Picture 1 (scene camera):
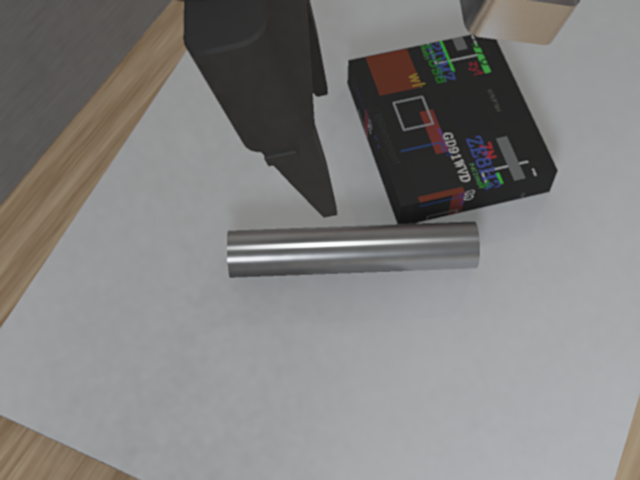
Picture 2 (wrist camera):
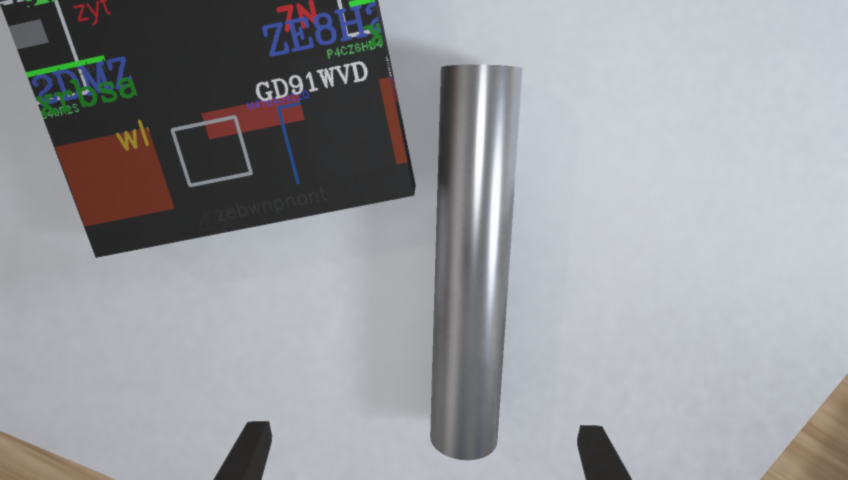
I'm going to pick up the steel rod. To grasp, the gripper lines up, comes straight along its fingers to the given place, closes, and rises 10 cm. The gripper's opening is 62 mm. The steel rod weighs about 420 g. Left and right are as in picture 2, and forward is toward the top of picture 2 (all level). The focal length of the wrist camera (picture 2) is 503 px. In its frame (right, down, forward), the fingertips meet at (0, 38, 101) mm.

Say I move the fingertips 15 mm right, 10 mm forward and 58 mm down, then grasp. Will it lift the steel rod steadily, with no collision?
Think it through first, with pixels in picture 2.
Open fingertips: (373, 283) and (574, 285)
Their height above the table: 19 mm
Way in: clear.
The fingers overlap it by 5 mm from their tips.
They meet a corner or a slope.
That's too steep for friction to hold.
Answer: No.
